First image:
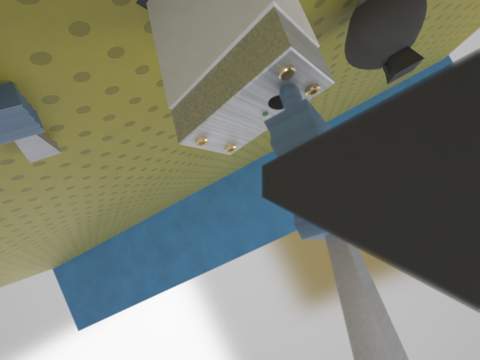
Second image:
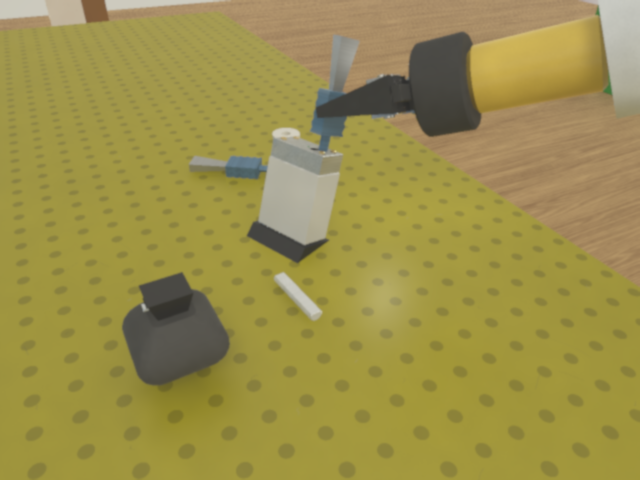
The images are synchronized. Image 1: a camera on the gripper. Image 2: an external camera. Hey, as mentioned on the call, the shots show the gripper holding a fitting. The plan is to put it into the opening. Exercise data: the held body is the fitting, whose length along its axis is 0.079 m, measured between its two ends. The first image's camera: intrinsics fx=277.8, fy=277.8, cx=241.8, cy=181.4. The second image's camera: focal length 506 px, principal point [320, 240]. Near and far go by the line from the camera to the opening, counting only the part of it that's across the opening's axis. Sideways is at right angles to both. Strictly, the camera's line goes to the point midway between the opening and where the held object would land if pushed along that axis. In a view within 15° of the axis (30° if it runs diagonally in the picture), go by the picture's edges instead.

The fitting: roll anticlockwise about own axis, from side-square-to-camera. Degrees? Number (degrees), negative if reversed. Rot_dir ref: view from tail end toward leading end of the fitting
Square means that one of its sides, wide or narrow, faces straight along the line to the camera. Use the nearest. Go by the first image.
13
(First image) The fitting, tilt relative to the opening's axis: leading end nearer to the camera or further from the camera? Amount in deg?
Further, 1°
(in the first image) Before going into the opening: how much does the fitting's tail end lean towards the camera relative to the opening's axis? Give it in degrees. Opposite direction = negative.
1
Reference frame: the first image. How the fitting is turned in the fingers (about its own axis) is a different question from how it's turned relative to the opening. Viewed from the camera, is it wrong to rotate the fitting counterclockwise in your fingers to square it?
No
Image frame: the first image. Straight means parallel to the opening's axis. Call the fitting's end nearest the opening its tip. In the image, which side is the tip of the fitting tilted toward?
Right
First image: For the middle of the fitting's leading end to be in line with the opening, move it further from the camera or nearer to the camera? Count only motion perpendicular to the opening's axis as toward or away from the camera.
Further
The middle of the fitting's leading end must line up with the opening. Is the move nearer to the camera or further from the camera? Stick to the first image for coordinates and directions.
Further
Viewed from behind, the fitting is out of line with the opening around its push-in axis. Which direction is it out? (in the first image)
Clockwise
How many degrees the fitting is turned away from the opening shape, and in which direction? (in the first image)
10° clockwise
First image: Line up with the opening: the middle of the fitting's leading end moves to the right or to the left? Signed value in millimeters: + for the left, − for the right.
3.7
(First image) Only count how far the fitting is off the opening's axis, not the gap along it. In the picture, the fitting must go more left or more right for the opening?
More left
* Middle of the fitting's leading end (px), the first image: [288, 90]
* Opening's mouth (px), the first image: [279, 102]
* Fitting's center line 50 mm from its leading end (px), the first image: [348, 262]
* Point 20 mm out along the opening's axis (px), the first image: [300, 159]
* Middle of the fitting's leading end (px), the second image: [322, 150]
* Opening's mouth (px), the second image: [315, 149]
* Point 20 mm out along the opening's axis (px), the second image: [320, 122]
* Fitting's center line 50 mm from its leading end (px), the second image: [337, 81]
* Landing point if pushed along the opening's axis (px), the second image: [322, 151]
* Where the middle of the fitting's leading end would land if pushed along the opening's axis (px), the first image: [288, 89]
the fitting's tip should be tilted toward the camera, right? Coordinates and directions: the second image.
no
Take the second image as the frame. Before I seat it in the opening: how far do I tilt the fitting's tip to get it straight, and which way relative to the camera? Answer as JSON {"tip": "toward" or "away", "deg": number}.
{"tip": "away", "deg": 2}
